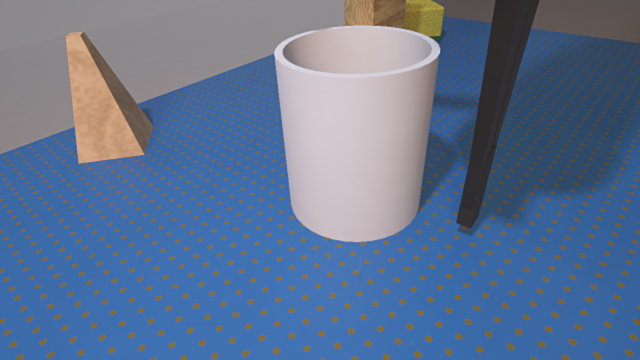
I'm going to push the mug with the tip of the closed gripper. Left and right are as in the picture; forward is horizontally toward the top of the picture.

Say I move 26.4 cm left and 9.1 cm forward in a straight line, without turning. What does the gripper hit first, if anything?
The mug
